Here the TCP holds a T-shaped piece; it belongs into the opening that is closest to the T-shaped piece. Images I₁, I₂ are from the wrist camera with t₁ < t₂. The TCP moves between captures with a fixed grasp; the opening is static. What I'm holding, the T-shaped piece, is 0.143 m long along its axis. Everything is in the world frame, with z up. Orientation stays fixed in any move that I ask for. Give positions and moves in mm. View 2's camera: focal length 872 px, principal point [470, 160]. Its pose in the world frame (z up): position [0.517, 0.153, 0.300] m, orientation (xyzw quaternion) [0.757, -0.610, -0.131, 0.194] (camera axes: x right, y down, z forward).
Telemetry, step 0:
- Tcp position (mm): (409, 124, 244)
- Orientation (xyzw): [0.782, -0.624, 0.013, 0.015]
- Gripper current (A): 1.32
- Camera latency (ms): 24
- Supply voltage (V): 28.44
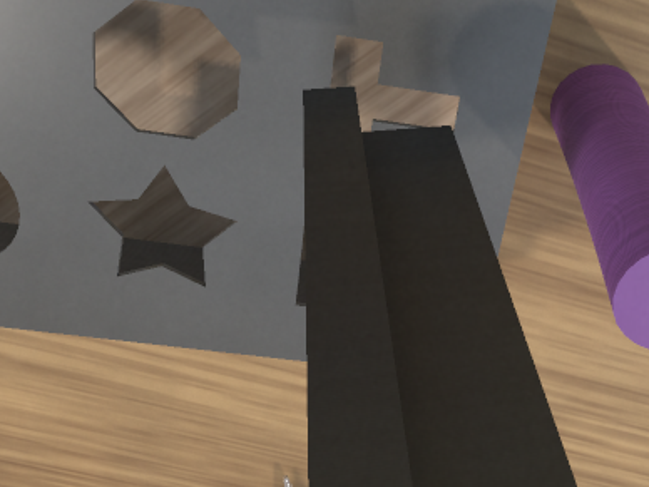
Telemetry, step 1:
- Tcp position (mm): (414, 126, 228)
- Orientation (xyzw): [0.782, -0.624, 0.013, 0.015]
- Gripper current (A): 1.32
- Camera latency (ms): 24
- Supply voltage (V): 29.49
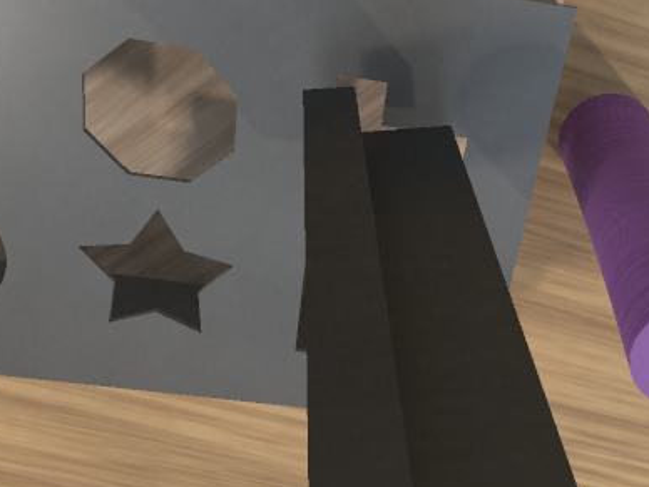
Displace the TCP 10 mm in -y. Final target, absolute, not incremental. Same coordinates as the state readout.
(414, 116, 228)
